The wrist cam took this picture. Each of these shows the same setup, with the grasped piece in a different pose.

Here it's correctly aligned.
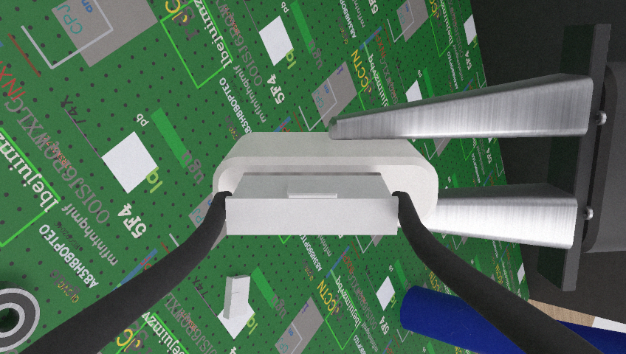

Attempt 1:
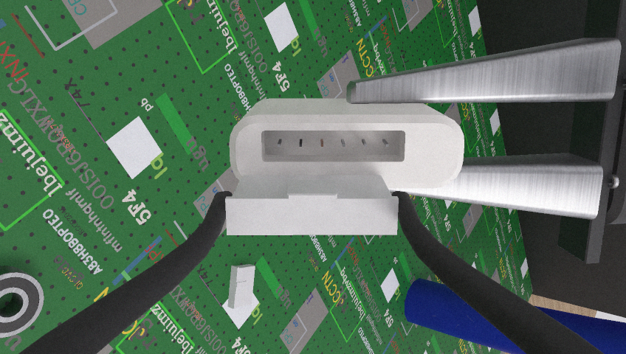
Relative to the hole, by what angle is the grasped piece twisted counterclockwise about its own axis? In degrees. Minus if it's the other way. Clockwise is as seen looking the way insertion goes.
0.0
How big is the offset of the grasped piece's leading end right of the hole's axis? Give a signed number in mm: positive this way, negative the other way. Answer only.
-5.8
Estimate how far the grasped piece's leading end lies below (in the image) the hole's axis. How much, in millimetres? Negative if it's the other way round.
12.2
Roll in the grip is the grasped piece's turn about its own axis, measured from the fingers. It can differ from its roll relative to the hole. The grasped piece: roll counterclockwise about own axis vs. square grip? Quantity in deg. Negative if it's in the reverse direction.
0.0
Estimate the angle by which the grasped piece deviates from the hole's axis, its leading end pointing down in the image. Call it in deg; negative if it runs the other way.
-0.2
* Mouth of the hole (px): [333, 146]
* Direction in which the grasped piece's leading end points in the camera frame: [0.00, -0.25, 0.97]
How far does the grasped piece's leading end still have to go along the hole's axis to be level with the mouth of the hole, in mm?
Can't tell exactly from nearly end-on: about 0 to 12 mm. A side view would settle it.

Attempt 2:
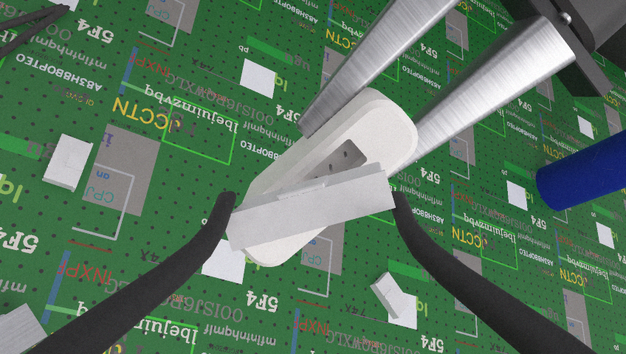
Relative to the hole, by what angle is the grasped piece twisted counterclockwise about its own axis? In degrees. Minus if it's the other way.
-24.6
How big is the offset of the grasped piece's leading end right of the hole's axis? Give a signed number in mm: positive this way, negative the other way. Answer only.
2.2
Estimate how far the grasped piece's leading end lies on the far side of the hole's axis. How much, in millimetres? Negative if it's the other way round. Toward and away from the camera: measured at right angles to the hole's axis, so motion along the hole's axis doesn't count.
-1.9
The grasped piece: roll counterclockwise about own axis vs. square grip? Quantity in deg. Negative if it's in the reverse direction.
16.8
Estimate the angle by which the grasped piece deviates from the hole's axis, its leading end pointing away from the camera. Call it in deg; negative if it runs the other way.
6.0
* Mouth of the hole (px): [308, 191]
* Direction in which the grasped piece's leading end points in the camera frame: [0.10, -0.14, 0.98]
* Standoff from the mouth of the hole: 9.6 mm

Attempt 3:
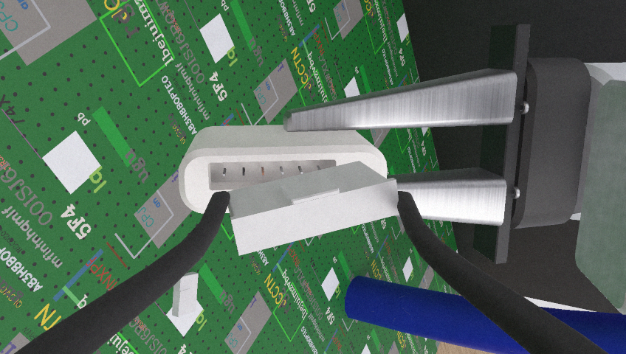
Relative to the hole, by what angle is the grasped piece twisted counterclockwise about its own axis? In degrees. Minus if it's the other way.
9.6
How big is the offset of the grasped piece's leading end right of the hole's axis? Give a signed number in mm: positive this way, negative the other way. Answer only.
5.8
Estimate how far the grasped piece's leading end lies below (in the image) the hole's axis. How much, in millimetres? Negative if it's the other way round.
0.2
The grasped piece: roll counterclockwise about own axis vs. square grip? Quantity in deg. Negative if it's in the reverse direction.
9.6
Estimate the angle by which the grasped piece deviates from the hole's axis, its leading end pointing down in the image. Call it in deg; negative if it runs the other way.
-0.3
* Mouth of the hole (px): [273, 174]
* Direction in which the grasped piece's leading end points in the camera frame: [-0.25, -0.25, 0.93]
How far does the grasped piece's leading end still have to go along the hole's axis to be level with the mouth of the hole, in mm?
Can't tell exactly from nearly end-on: about 12 to 30 mm. A side view would settle it.

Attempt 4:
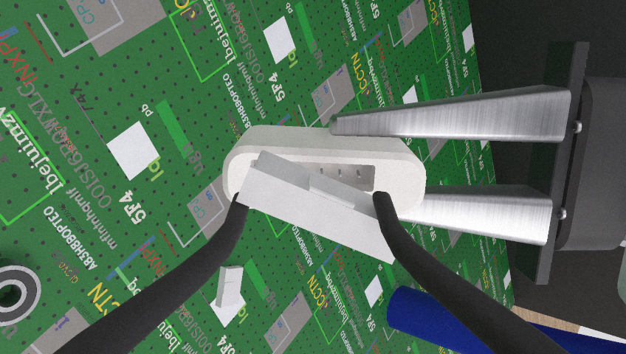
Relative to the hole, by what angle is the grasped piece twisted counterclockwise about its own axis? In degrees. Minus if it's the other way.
-20.5
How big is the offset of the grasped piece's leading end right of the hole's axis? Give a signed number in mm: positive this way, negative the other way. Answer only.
2.4
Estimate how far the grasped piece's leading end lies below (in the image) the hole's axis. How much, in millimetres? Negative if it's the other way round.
-0.9
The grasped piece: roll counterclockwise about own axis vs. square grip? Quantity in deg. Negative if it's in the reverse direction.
-23.3
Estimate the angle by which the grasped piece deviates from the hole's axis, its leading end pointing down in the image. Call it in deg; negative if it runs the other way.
0.0
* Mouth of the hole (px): [312, 175]
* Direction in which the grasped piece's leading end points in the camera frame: [0.00, -0.25, 0.97]
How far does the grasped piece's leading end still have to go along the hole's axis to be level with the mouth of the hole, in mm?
Can't tell exactly from nearly end-on: about 15 to 33 mm. A side view would settle it.

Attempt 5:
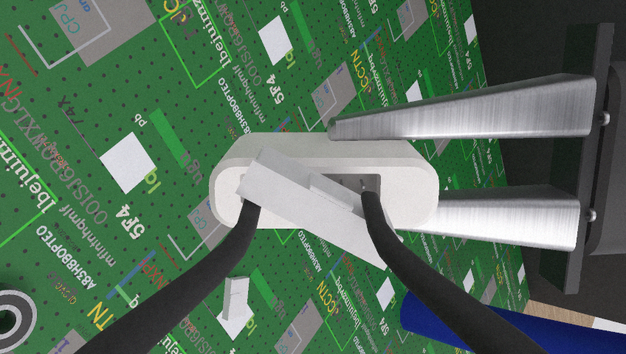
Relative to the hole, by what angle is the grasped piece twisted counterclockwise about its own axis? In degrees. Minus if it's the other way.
-28.9
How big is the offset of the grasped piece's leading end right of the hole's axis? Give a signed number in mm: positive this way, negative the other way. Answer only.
2.5
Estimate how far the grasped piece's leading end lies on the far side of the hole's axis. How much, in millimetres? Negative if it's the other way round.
0.3
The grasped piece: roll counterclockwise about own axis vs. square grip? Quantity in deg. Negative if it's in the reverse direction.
-28.9
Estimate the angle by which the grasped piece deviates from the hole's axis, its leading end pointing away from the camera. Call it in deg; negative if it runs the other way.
0.0
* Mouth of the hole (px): [310, 188]
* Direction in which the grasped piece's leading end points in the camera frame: [0.00, -0.25, 0.97]
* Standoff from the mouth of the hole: 0.2 mm

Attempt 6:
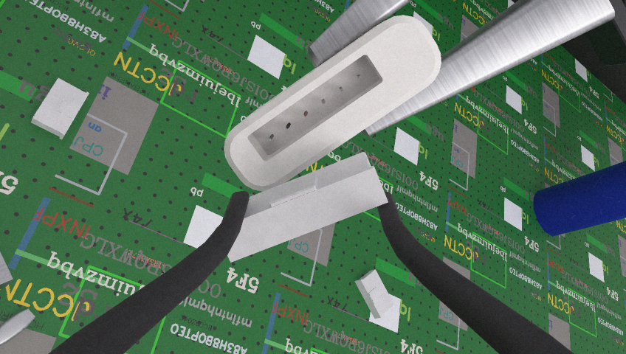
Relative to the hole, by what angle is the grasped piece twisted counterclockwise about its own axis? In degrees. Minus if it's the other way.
-12.3
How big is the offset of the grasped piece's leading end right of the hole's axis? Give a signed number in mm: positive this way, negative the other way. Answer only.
-2.6
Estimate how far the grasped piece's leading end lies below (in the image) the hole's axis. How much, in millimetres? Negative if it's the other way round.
22.6
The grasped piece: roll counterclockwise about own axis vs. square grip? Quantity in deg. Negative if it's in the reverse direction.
22.4
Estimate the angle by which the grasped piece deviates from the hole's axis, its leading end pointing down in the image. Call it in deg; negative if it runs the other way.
-0.4
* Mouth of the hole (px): [314, 109]
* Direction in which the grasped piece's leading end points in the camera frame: [0.03, -0.23, 0.97]
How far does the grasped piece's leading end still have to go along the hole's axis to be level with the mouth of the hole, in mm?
Can't tell exactly from nearly end-on: about 0 to 12 mm. A side view would settle it.

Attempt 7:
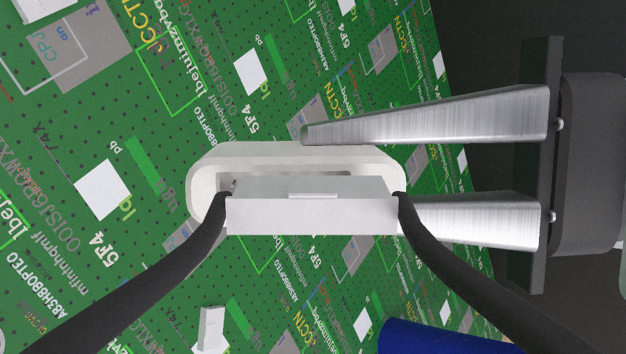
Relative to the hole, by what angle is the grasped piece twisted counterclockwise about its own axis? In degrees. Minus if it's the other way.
0.0
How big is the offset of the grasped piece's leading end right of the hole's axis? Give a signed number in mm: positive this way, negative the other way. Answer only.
8.0
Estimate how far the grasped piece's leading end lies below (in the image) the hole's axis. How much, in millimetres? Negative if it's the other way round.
-0.2
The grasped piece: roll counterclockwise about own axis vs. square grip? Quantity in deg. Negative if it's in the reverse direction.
0.0
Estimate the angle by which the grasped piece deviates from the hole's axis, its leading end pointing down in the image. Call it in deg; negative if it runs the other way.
-4.3
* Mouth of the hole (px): [283, 186]
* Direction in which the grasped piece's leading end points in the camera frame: [0.00, -0.25, 0.97]
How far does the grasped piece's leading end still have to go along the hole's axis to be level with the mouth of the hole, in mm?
Can't tell exactly from nearly end-on: about 3 to 19 mm. A side view would settle it.
